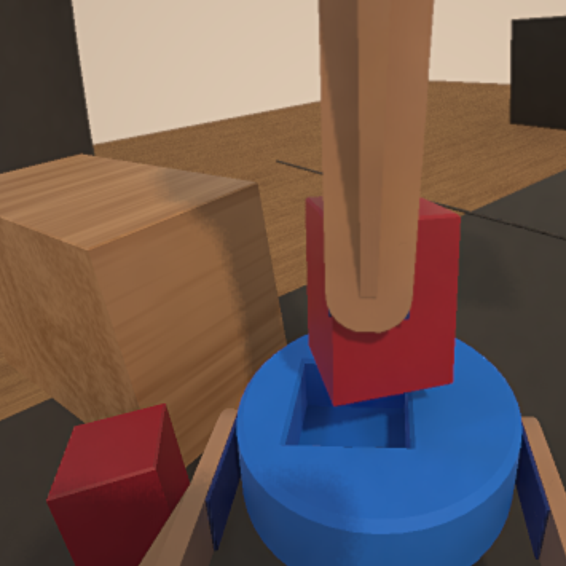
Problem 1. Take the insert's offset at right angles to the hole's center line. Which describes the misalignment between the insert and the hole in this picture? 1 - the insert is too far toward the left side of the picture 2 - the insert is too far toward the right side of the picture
2
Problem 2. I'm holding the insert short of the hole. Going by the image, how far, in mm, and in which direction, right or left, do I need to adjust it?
5.6 mm, left
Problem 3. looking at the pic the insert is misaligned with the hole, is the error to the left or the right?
to the right
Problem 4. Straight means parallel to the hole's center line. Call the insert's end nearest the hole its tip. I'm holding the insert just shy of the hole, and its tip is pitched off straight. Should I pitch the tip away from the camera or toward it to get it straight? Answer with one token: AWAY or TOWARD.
AWAY
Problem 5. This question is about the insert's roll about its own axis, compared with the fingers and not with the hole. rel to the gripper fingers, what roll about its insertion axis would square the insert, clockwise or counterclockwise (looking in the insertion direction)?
clockwise
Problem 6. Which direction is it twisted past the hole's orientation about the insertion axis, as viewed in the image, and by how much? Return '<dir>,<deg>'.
counterclockwise,20
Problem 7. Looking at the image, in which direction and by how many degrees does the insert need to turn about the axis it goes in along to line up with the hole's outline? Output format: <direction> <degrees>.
clockwise 20
